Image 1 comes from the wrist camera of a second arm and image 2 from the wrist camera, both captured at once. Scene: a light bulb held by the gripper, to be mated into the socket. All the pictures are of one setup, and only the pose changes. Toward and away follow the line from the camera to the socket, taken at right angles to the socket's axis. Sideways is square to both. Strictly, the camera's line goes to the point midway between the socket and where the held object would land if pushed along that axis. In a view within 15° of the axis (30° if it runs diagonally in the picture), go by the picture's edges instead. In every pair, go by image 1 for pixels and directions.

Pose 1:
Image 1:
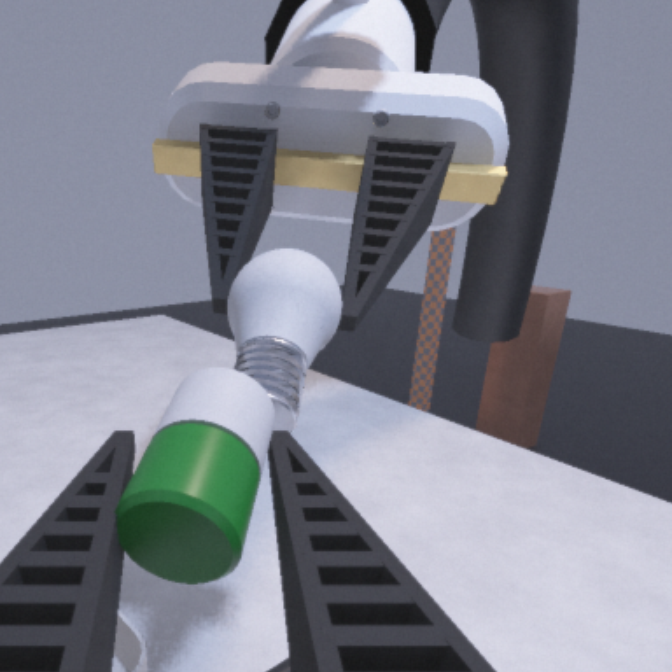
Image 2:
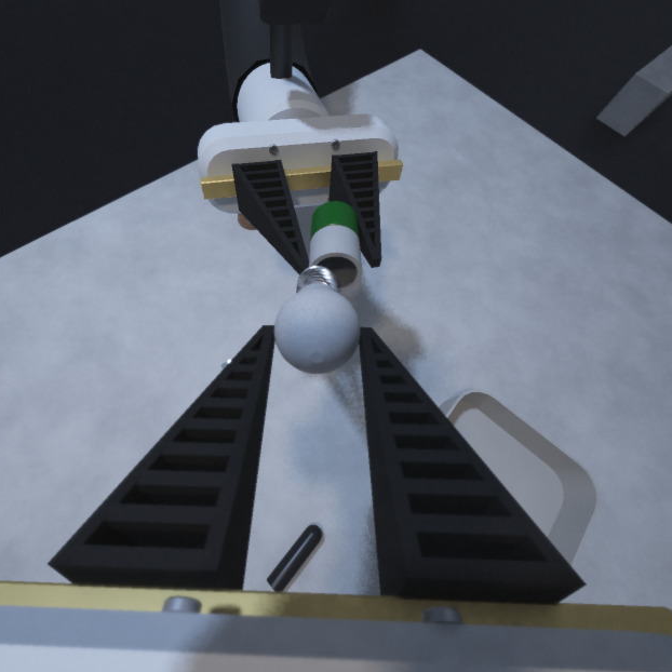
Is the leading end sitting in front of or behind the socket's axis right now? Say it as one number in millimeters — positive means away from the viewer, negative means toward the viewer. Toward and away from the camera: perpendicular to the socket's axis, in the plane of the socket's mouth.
+1.2
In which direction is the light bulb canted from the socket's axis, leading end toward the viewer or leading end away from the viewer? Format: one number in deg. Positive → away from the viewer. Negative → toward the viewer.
+17.2
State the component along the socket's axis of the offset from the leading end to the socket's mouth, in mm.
3.2

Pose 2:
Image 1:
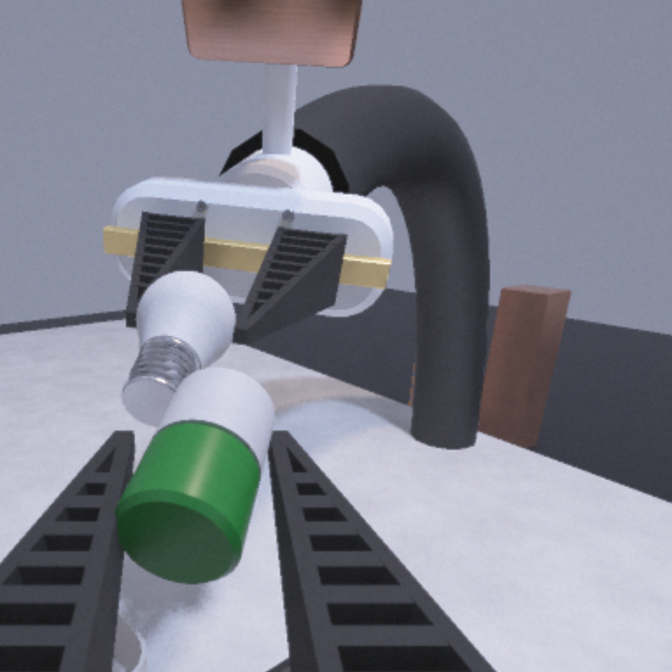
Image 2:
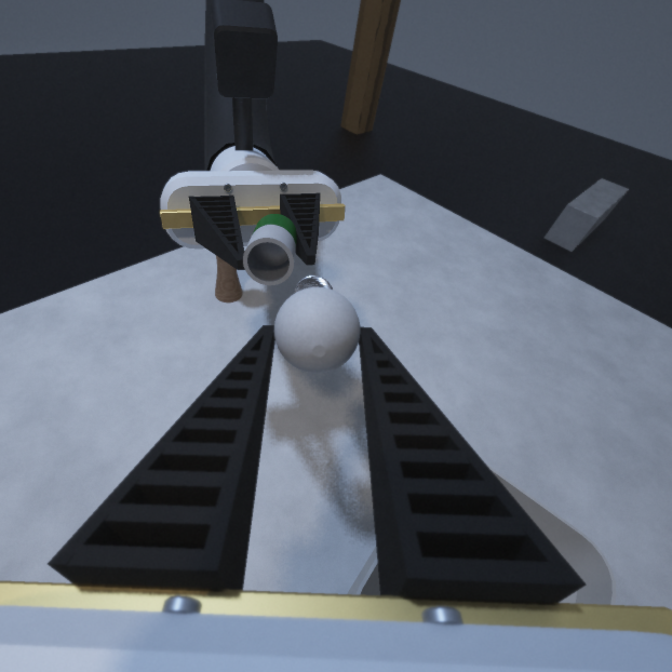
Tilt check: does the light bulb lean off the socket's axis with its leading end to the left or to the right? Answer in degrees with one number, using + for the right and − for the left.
+4.3
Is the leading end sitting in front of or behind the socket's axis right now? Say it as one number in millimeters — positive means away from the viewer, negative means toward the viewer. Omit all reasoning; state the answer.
+15.5
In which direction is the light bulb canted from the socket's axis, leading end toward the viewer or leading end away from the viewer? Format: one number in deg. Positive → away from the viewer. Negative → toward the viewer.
+6.6
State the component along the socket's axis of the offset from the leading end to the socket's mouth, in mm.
10.6

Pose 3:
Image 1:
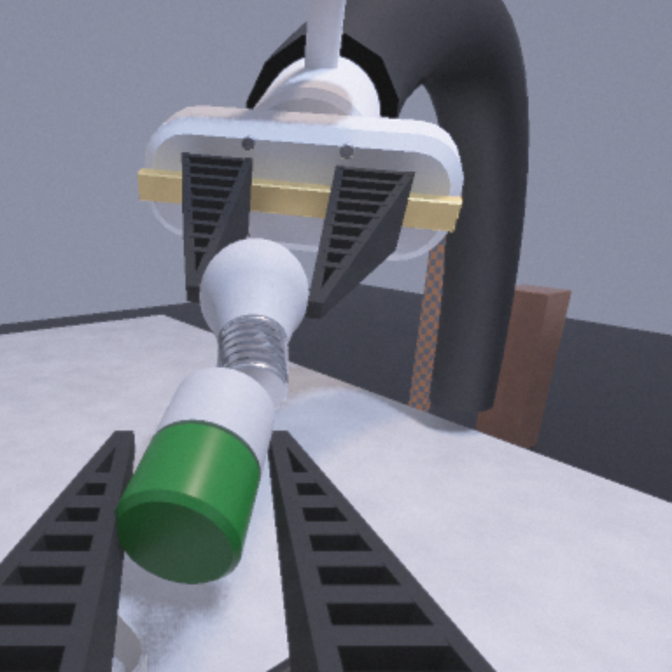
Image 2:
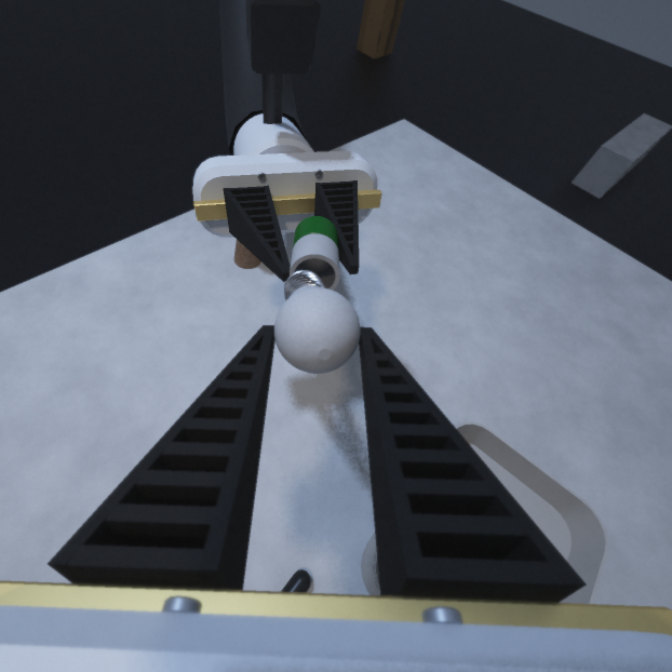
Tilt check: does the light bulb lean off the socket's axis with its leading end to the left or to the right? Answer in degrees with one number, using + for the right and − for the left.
+12.3
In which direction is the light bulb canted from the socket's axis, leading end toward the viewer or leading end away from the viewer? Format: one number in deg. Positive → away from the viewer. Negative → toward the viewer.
+10.0
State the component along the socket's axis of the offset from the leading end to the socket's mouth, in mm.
8.8

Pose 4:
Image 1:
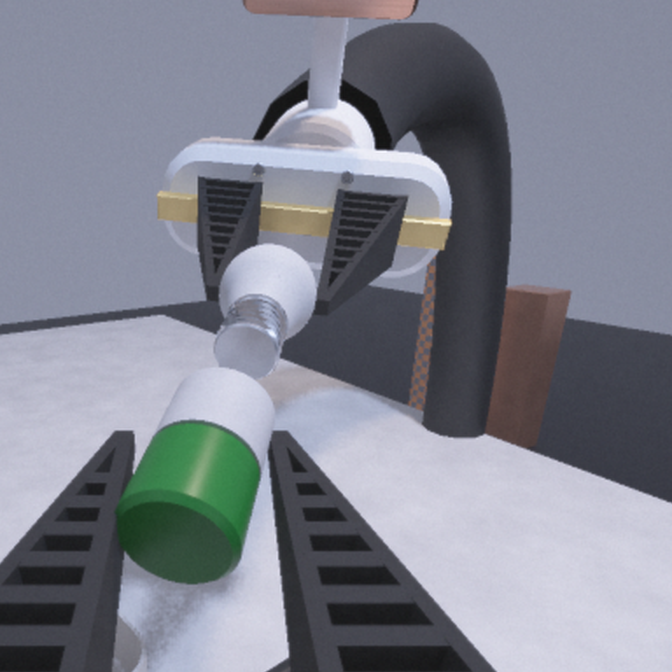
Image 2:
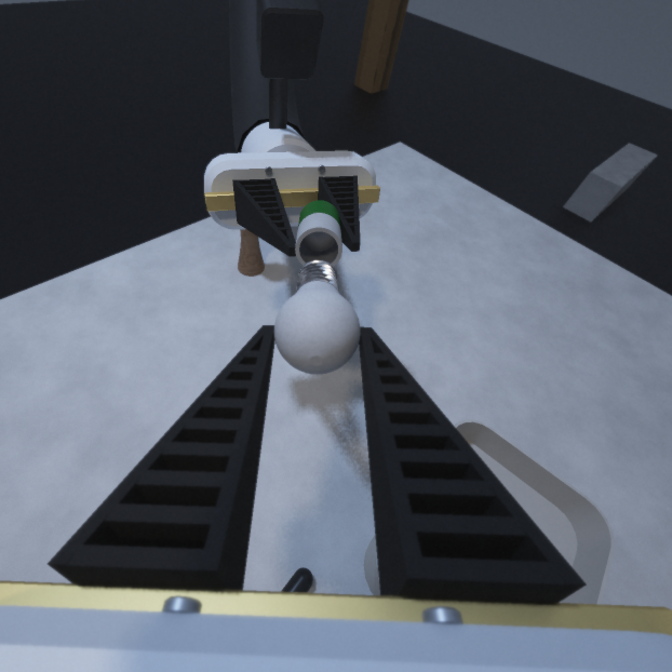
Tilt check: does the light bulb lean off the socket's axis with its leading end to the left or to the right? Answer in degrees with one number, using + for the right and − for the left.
0.0
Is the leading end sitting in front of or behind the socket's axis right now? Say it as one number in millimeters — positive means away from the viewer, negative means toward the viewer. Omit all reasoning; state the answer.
0.0
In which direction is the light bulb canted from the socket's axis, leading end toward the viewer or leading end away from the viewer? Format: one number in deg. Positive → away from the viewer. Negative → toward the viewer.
0.0
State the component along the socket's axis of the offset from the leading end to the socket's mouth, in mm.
25.1

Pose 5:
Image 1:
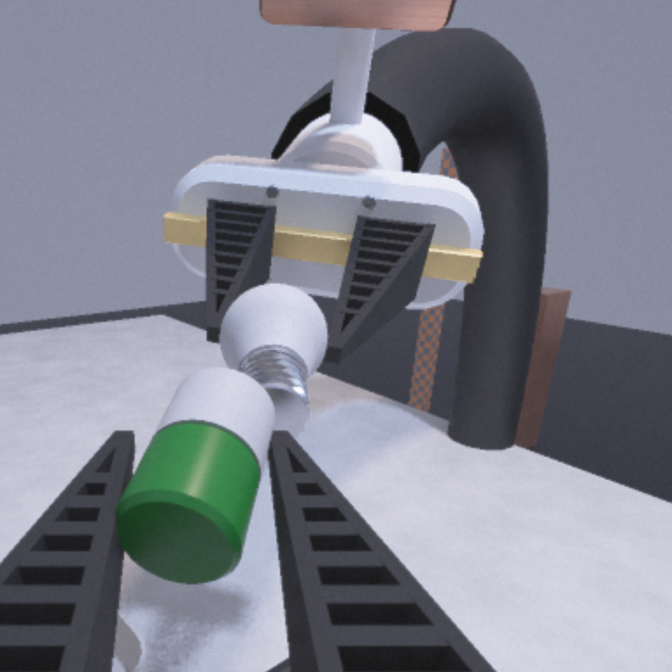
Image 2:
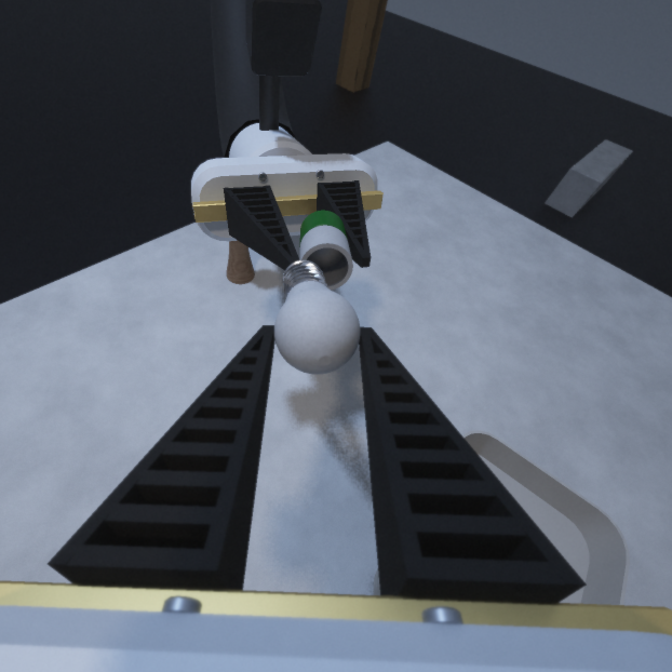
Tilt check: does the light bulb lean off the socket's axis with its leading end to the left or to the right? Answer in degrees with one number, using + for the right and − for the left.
+7.7
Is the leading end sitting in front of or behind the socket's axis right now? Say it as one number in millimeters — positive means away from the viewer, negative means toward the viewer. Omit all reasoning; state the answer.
+0.3
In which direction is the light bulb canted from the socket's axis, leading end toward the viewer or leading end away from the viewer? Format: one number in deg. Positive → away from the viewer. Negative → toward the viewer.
-1.7
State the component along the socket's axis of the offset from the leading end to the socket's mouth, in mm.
3.9
